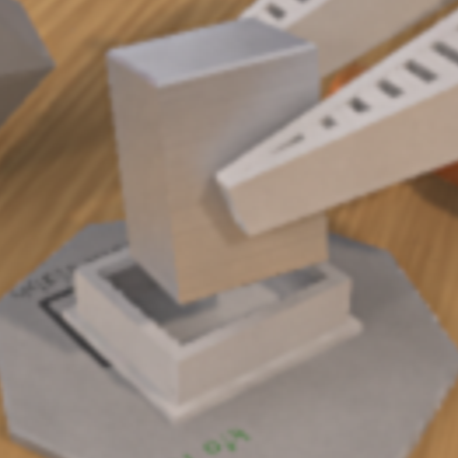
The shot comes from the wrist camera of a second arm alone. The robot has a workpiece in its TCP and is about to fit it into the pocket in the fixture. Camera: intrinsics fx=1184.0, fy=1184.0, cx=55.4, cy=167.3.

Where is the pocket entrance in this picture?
[210, 273]
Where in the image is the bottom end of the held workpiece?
[226, 260]
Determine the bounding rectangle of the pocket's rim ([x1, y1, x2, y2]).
[103, 216, 320, 340]
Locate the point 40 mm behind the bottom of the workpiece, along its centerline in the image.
[208, 50]
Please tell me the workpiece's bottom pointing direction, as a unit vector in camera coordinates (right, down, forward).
[0.13, 0.91, 0.39]
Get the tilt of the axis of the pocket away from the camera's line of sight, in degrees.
53.5°
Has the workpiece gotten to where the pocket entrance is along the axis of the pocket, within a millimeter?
no
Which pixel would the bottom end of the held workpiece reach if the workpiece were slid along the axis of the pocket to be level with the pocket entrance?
[225, 300]
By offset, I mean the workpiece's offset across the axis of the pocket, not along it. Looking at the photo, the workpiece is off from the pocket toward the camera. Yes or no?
Yes
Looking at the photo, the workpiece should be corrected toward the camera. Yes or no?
No
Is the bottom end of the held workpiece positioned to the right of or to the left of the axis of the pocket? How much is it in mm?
right, 2.9 mm
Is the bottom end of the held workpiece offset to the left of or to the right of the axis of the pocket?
right
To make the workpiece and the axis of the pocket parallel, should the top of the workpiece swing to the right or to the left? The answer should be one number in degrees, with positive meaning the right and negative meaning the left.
5.4
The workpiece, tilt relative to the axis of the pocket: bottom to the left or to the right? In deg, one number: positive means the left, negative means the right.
-5.4
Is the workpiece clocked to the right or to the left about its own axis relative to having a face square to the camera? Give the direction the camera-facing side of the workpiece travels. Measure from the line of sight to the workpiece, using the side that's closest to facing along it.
right
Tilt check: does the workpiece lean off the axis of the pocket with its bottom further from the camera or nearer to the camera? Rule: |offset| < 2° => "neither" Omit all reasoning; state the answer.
nearer
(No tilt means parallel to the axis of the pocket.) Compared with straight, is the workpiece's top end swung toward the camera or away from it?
The top end is swung away from the camera.
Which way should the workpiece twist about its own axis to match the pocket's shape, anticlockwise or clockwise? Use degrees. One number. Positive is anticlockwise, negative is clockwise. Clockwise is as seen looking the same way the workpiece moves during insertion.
11.3
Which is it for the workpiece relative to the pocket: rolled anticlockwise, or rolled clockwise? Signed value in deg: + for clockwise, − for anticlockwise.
11.3
